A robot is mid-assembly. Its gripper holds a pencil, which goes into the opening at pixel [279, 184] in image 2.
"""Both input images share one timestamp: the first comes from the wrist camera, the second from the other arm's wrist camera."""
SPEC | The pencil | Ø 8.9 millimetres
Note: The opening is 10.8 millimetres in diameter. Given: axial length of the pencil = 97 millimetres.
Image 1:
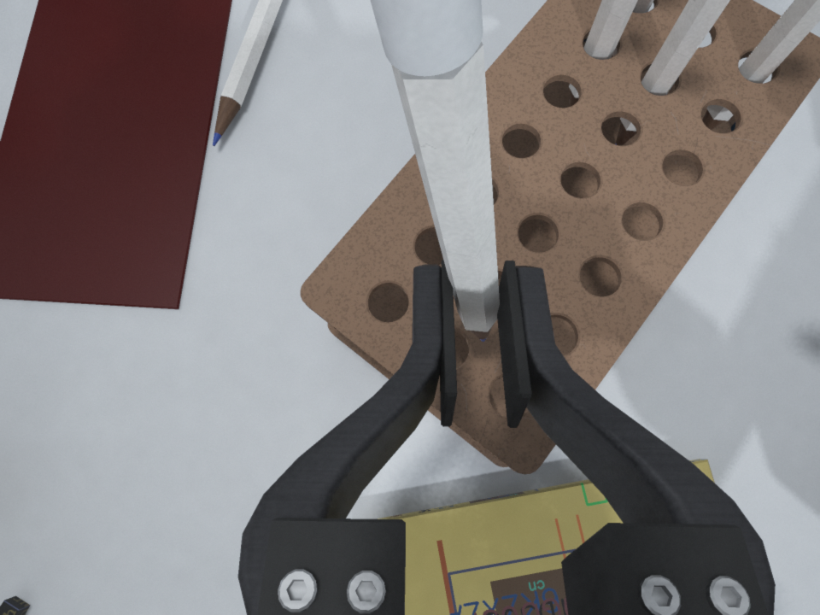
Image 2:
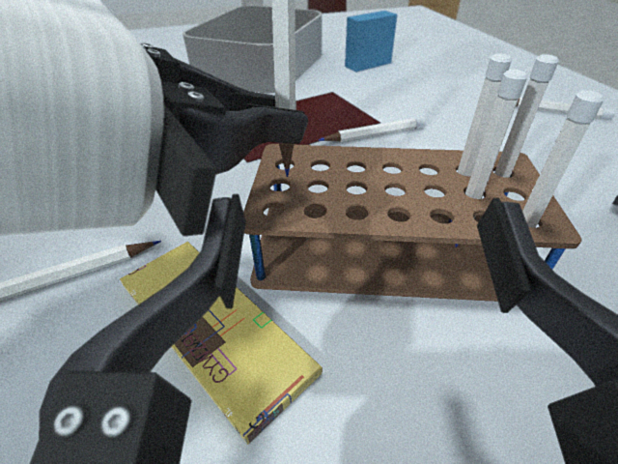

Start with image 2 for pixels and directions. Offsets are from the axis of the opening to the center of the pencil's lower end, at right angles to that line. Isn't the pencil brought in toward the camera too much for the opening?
Yes
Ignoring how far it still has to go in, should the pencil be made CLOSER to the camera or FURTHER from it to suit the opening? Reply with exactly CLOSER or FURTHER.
FURTHER
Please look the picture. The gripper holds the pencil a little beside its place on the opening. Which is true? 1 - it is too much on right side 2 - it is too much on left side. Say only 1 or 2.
1
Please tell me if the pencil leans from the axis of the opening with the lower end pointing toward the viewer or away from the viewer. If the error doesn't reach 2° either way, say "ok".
Toward
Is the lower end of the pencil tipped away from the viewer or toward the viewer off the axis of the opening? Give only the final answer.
Toward
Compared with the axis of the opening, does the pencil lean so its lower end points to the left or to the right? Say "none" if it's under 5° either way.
none
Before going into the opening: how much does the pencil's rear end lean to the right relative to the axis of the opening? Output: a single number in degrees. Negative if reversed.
3
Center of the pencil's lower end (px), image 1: [483, 339]
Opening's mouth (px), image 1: [448, 347]
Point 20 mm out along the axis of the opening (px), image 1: [451, 332]
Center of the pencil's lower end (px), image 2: [287, 176]
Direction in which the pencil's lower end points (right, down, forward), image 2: [-0.02, 0.85, 0.53]
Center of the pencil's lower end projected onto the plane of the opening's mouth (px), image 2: [288, 191]
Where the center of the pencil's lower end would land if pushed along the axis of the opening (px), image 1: [479, 346]
